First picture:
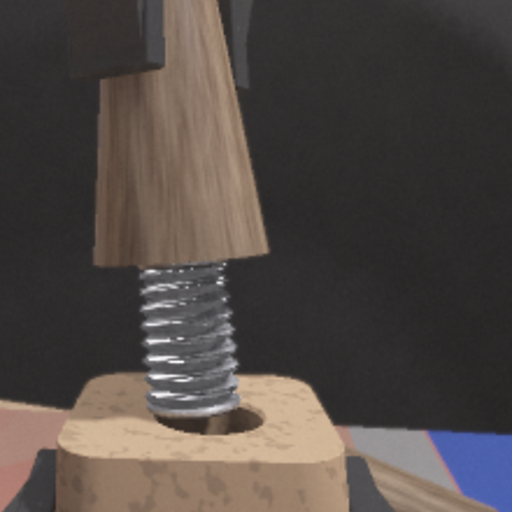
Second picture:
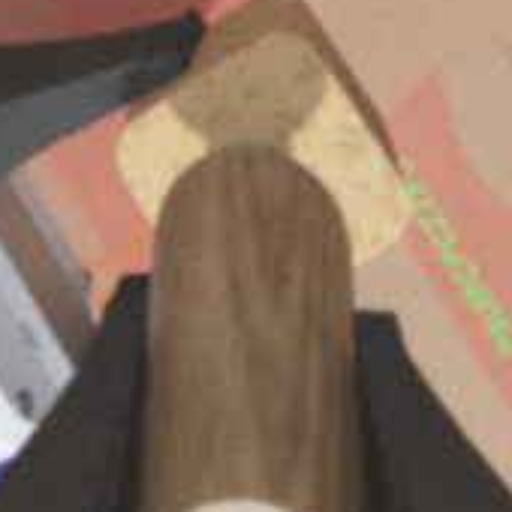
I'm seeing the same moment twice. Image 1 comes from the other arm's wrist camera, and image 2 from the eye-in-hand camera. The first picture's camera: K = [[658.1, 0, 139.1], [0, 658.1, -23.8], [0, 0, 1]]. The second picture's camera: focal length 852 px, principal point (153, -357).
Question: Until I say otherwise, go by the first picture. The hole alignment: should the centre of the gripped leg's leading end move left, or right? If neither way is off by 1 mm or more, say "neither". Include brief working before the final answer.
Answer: Leading end at (194, 406), hole at (209, 415)
Gap along the axis ≈ 0.8 mm
Pushed straight in, it lands at (194, 412)
Its miss has a component of 15.4 px left
Scale that way ≈ 6.21 px/mm
Offset = 15.4 / 6.21 = 2.5 mm
Final answer: right
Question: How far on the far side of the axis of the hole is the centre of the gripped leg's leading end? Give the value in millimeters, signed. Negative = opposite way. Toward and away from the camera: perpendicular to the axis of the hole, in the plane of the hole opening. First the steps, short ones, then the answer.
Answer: The first picture: leading end at (194, 406), hole at (209, 415)
The second picture: leading end at (251, 184), hole at (253, 198)
Let g be the gap along the axis, d the offset away from the first picture's camera, and s the offset to the right in the first picture
s ≈ -2.5 mm
In the first picture it looks 1.1 mm out along the axis: 0.96 g + 0.27 d = 1.1
In the second picture it looks -0.2 mm across the axis (right is positive): 0.83 d + 0.56 s = -0.2
Solving: g = 0.7 mm, d = 1.4 mm
Final answer: 1.4
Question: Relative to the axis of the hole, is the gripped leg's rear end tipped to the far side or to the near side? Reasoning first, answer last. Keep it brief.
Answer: If it were straight, the gripped leg would be seen about 75° from end-on
It's seen about 77° from end-on
Its rear end leans 77 - 75 = 2° to the far side, so its leading end points to the near side
Final answer: far side
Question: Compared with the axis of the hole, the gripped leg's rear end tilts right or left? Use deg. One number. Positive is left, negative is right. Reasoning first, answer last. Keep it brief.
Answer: Leading end at (194, 406)
50 mm back along its center line: (168, 100)
If it were straight, that would be at (186, 97)
The difference has a component of 18.9 px left
At about 5.32 px/mm, that's 18.9 / 5.32 = 3.6 mm
Its rear end leans asin(3.6 / 50) = 4° that way, so its leading end points right
Final answer: 4
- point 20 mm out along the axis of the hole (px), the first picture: (205, 279)
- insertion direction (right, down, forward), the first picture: [0.00, 0.95, -0.31]
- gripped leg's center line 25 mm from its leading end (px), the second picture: (251, 261)
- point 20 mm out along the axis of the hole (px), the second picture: (253, 271)
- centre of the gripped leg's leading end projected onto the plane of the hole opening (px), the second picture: (251, 182)
